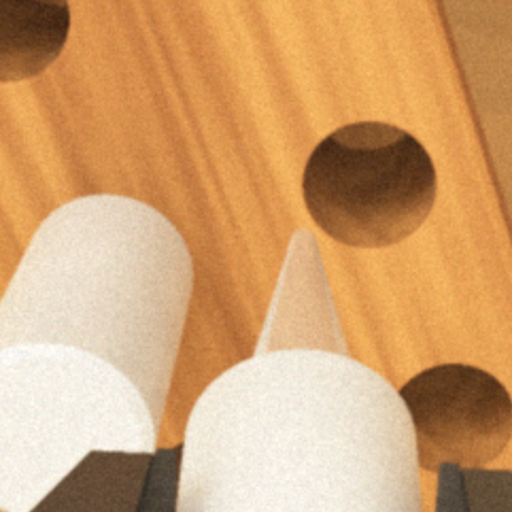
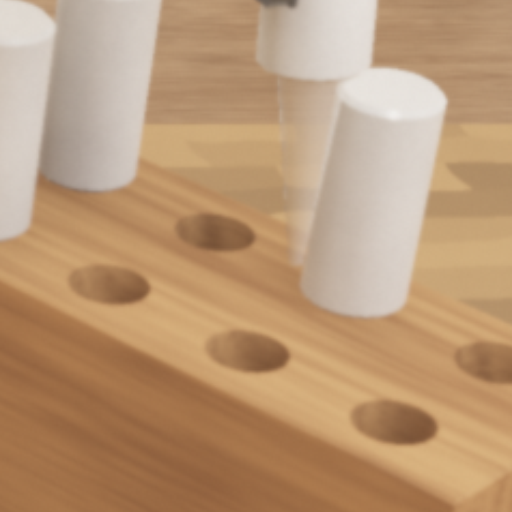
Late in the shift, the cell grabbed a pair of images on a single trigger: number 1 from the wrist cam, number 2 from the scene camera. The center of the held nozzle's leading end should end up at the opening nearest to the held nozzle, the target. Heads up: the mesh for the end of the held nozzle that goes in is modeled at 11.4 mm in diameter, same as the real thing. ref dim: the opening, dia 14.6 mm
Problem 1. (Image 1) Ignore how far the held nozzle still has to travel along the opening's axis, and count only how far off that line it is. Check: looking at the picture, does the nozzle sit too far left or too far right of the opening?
Too far left

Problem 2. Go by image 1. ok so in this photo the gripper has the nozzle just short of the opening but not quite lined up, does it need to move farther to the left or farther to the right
farther to the right

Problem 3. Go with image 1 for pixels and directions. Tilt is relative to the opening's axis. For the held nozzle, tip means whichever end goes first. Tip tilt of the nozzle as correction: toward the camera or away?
As correction, the tip should be tilted 6° away from the camera.

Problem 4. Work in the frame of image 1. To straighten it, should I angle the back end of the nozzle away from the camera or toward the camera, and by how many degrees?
Toward the camera, 6 degrees

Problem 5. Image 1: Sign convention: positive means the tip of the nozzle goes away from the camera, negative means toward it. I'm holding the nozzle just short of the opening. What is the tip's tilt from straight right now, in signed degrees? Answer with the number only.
-6
